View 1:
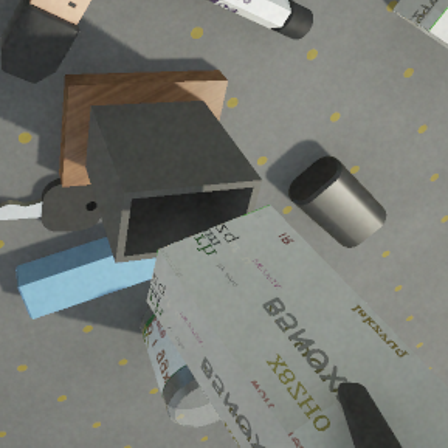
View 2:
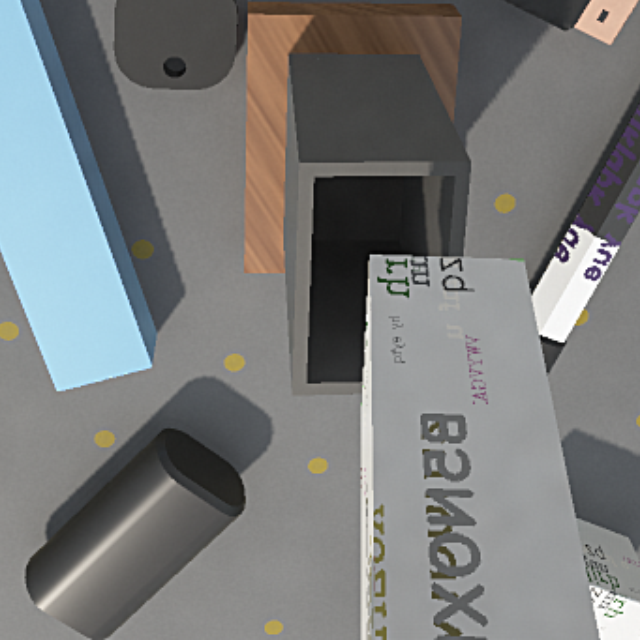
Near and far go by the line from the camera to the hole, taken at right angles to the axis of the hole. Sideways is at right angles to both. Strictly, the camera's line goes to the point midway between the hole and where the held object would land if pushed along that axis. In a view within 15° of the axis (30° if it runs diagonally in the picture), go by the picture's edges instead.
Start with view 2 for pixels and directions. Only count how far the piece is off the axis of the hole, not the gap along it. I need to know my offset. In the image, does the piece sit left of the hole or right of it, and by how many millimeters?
Right of it, 5.2 mm
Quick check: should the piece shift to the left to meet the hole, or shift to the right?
It should shift to the left.
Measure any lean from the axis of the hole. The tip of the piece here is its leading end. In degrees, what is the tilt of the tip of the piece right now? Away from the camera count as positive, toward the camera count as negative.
-13°
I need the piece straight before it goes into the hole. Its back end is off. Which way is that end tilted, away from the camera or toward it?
Away from the camera.
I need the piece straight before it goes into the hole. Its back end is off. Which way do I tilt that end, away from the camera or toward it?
Toward the camera.
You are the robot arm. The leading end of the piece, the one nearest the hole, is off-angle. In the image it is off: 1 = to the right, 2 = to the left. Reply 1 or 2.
1
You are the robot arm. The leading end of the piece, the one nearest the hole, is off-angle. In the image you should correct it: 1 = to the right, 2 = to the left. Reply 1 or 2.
2
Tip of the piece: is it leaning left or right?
Right.
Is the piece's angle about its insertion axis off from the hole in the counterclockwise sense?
Yes.
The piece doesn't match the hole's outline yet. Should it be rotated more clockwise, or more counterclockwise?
It should be rotated more clockwise.
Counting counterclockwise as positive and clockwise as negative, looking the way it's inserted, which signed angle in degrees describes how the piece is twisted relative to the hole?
2°
